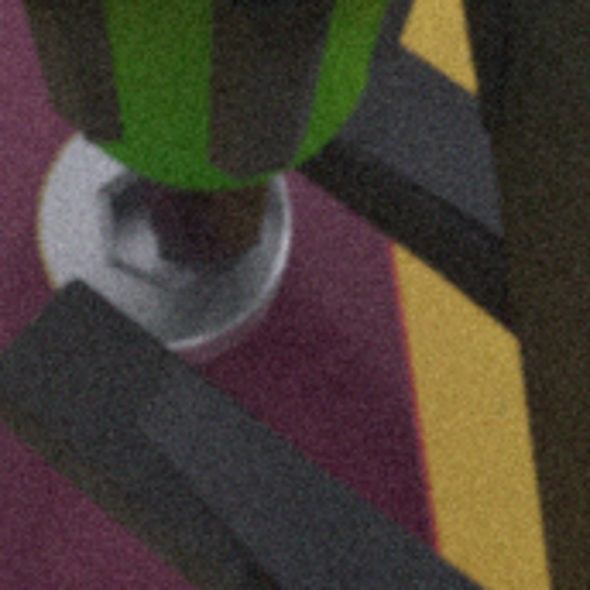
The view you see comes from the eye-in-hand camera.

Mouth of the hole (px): [163, 219]
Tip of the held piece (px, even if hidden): [204, 222]
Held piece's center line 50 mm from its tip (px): [207, 80]
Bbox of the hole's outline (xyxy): [109, 163, 217, 276]
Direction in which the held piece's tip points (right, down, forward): [-0.01, 0.33, 0.94]
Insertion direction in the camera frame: [0.00, 0.35, 0.94]
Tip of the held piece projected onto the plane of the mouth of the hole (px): [204, 227]
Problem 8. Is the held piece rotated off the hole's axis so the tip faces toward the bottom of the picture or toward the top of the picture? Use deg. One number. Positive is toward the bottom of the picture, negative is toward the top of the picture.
-1
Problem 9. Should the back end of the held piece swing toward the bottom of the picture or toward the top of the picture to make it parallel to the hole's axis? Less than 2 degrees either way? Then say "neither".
neither
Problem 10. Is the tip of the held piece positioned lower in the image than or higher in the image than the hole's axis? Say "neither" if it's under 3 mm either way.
neither
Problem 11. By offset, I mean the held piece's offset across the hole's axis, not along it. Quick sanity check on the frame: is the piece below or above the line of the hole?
Below
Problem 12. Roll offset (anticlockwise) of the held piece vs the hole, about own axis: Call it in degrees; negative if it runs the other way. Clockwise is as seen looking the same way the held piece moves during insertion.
1
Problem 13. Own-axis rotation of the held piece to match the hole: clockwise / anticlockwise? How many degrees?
Clockwise, 1 degree
